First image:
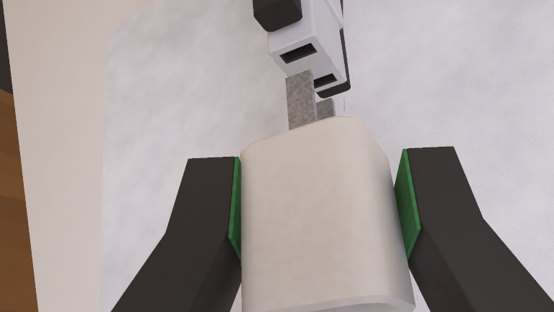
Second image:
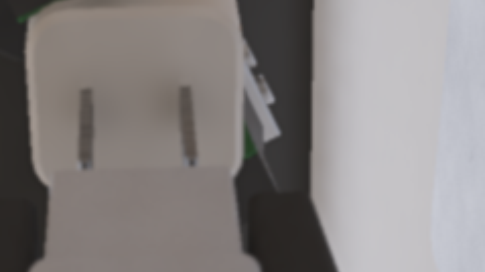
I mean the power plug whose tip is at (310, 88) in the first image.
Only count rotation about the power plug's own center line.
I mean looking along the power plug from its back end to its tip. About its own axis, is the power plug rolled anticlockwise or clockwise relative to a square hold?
Anticlockwise

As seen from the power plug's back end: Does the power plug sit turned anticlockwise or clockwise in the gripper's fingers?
Anticlockwise

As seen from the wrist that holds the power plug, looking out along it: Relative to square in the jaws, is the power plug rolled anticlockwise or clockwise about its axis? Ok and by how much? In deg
23° anticlockwise
